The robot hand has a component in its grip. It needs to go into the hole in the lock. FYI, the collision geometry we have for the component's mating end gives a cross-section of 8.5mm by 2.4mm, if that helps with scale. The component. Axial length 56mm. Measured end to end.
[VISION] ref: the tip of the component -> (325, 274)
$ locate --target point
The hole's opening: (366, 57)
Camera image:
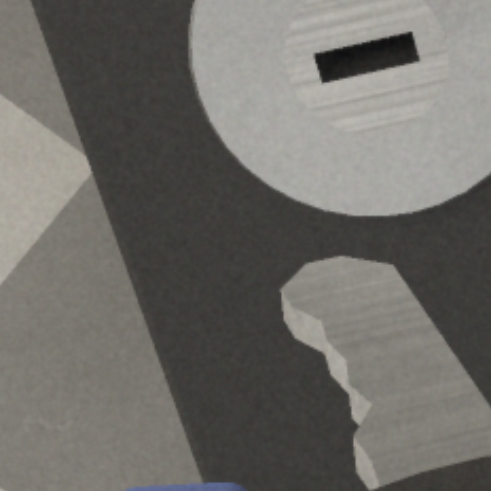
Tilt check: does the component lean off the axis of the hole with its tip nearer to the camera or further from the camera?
further
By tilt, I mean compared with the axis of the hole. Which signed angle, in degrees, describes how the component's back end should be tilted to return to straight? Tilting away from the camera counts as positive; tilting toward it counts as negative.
+8°
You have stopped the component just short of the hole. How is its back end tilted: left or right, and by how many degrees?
Right, 19°
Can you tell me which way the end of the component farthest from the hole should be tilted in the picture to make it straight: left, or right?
Left
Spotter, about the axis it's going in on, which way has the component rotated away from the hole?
Clockwise
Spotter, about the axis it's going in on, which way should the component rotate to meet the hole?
Counterclockwise
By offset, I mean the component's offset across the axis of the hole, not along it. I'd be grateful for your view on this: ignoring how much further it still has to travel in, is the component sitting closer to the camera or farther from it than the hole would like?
farther
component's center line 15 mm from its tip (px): (383, 373)
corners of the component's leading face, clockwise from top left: (306, 263), (341, 256), (344, 286), (310, 293)
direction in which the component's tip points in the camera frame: [-0.31, -0.27, 0.91]
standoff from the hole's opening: 30 mm
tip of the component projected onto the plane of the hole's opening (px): (363, 111)
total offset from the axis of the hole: 5 mm
